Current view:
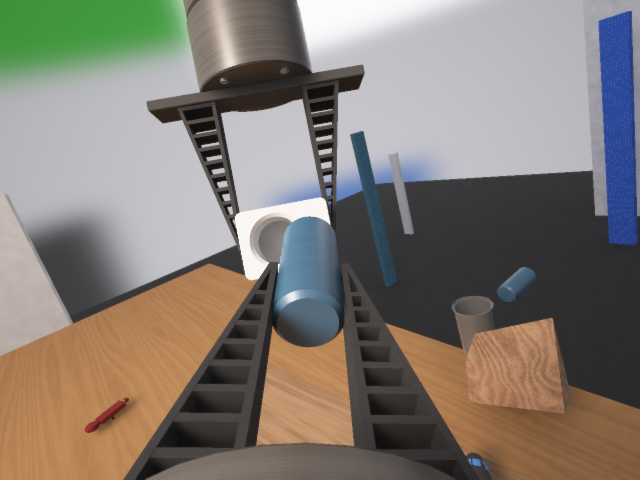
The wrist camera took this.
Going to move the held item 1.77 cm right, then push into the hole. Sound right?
No. That move goes the wrong way. Swing the held item's back end 30 deg up in the image, pivoting on its tip. Shift the held item 1.77 cm left. Then push it straight in.
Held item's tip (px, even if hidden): [309, 238]
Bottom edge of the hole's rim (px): [277, 264]
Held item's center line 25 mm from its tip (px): [309, 265]
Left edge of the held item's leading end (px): [288, 237]
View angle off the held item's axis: 27 deg
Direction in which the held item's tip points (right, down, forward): [-0.01, -0.46, 0.89]
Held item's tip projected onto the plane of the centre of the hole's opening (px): [308, 241]
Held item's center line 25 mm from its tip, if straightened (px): [311, 235]
